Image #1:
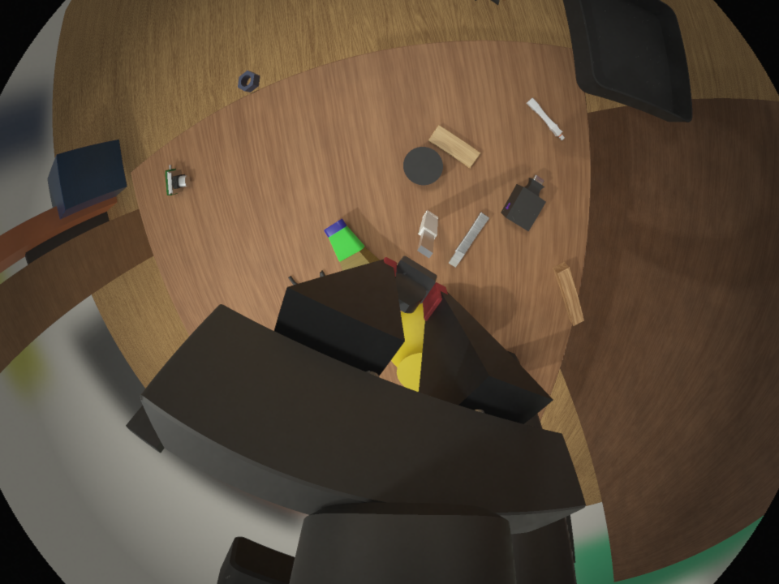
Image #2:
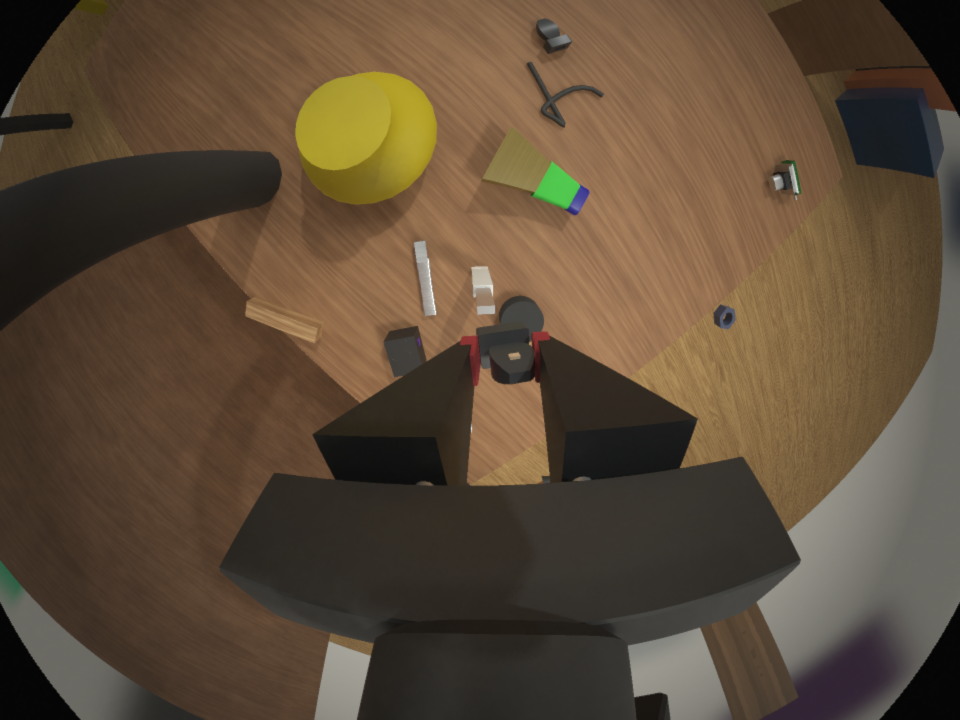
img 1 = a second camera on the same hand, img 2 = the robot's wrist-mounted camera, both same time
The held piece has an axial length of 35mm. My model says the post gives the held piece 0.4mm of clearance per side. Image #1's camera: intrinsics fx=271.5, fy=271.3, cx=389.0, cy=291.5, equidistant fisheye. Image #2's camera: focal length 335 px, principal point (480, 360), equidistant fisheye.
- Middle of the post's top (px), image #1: (425, 251)
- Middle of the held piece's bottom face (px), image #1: (413, 276)
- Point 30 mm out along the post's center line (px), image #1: (422, 267)
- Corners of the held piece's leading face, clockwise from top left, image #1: (404, 254), (438, 275), (423, 297), (390, 277)
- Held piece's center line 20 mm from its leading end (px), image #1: (406, 291)
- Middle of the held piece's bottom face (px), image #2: (501, 340)
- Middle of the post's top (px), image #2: (486, 310)
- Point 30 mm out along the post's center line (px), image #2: (489, 327)
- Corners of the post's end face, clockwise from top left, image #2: (477, 306), (495, 305), (495, 313), (477, 314)
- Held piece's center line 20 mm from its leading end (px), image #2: (510, 359)
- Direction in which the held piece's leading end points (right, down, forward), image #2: [-0.14, -0.44, 0.89]
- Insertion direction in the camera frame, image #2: [-0.03, -0.44, 0.90]
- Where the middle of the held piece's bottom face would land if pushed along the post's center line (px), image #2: (493, 309)
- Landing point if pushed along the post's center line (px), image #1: (419, 248)
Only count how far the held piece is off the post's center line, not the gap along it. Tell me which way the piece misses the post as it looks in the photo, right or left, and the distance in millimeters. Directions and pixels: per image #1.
Left, 4.1 millimeters
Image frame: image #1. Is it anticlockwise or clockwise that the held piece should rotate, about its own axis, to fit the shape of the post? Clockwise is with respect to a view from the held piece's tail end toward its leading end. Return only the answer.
Clockwise
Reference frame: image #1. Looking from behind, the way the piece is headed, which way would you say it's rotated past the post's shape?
Counterclockwise.
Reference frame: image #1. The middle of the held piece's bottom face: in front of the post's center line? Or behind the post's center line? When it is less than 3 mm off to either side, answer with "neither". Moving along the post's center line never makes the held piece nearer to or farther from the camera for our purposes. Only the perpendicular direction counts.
neither
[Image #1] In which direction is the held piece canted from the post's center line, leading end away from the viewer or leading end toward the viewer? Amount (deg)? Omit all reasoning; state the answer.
3° away
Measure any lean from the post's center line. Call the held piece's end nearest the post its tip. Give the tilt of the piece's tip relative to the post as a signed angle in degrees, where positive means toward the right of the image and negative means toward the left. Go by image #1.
+6°
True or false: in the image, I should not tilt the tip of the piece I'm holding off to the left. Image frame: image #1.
False
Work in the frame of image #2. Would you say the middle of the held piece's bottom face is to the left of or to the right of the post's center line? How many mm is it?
4.4 mm right
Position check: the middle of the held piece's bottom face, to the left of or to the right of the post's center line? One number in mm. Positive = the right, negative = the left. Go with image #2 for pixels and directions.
4.4
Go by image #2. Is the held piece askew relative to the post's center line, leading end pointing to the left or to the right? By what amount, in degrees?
6° left
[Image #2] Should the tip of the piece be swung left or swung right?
It should be swung right.
